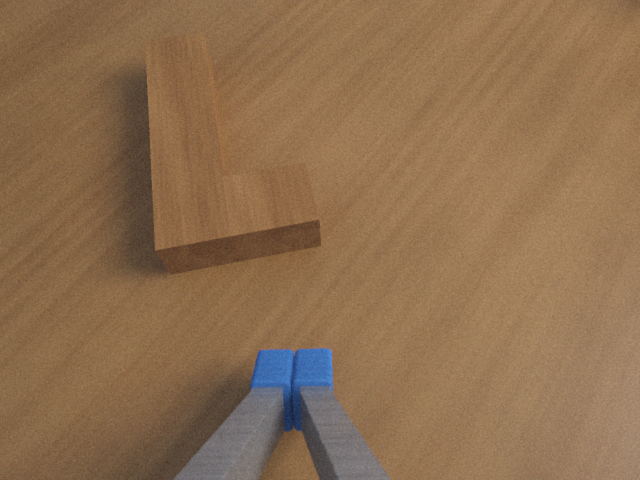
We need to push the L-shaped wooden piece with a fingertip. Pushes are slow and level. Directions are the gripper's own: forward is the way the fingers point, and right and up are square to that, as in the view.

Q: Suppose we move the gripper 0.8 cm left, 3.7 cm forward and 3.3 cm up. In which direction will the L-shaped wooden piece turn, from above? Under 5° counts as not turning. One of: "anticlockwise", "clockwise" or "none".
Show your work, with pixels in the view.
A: The push goes from (295, 372) to (271, 208).
In the view, it goes mostly up.
The center of mass is at (206, 156).
The push's line passes right of the center of mass.
Pushing up, right of the center of mass, turns it counterclockwise.
Answer: anticlockwise

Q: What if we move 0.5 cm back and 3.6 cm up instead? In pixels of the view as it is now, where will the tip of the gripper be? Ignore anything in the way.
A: (286, 245)

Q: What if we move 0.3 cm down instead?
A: (296, 381)
